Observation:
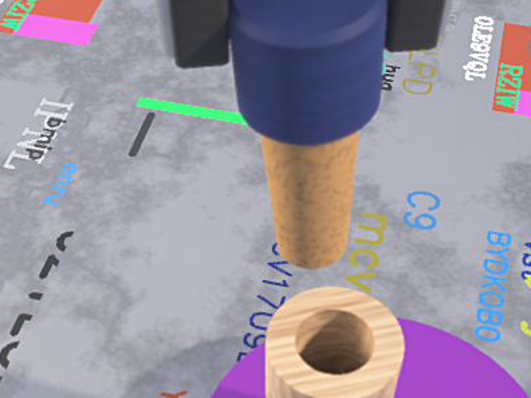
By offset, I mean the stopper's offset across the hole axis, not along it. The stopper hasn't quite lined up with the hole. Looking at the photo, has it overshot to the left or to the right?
It has overshot to the left.

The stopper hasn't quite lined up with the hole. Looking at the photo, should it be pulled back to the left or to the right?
It should be pulled back to the right.

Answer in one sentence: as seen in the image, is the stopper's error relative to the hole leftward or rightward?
Its error is leftward.

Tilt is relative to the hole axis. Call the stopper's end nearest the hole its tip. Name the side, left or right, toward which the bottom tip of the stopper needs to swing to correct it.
left

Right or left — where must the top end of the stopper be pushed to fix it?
It must be pushed to the right.

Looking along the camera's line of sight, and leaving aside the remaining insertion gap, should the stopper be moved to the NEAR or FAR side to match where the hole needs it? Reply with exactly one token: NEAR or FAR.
NEAR
